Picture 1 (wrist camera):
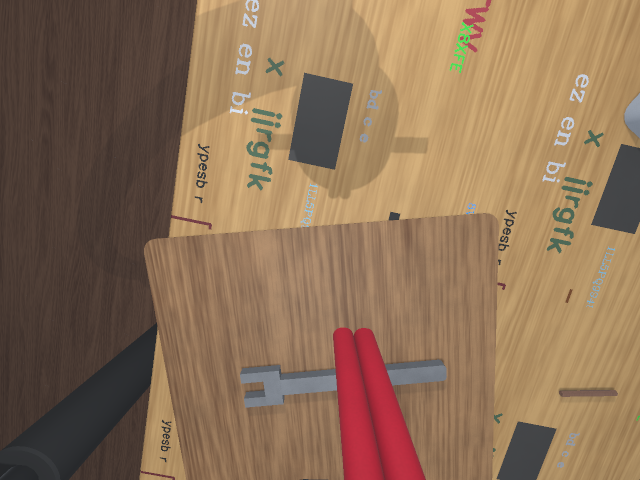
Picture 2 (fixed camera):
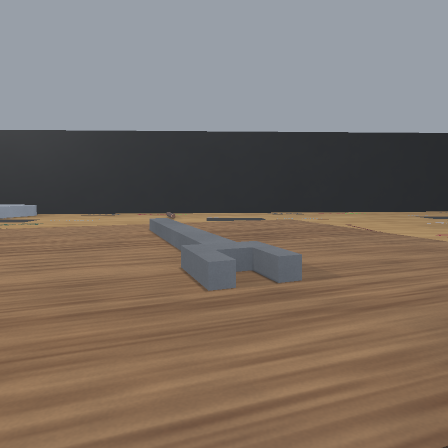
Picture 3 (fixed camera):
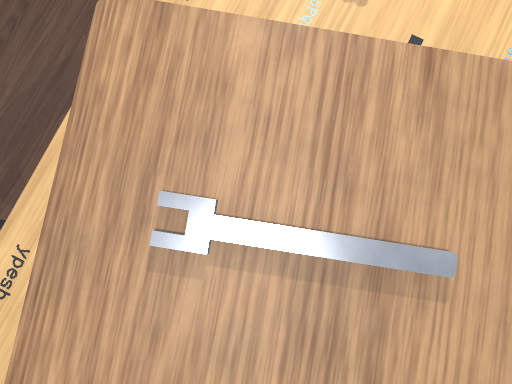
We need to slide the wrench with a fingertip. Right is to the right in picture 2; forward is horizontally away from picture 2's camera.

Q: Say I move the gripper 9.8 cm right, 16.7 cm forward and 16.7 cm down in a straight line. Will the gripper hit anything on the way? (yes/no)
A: no
